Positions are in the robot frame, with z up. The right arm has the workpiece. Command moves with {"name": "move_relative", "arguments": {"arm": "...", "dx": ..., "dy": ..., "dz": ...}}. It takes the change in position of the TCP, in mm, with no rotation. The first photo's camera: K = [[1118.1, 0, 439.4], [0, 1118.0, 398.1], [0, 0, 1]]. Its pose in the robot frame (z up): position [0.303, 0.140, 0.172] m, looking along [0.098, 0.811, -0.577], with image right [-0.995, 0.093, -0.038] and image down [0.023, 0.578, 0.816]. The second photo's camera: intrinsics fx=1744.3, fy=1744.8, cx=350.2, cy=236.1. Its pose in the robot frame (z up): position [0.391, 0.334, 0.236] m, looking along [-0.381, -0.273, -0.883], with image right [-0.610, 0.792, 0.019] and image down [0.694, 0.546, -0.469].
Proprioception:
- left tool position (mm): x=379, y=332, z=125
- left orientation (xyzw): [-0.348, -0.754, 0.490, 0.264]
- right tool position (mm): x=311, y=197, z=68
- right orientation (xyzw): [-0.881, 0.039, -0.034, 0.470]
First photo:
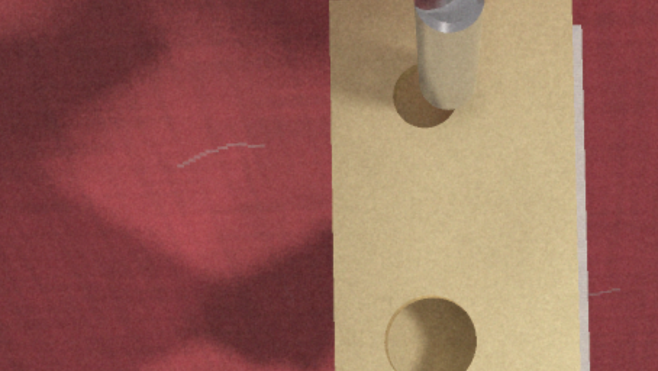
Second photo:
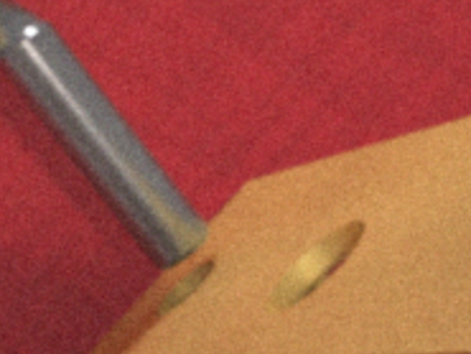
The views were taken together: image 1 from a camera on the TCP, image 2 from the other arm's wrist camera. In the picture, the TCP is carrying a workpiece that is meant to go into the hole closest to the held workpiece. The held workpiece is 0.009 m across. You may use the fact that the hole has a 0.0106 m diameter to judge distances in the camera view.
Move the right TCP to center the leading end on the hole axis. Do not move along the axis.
{"name": "move_relative", "arguments": {"arm": "right", "dx": 4, "dy": 0, "dz": 1}}

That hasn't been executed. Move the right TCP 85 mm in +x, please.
{"name": "move_relative", "arguments": {"arm": "right", "dx": 85, "dy": 0, "dz": 0}}

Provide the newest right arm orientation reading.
[-0.881, 0.039, -0.034, 0.470]
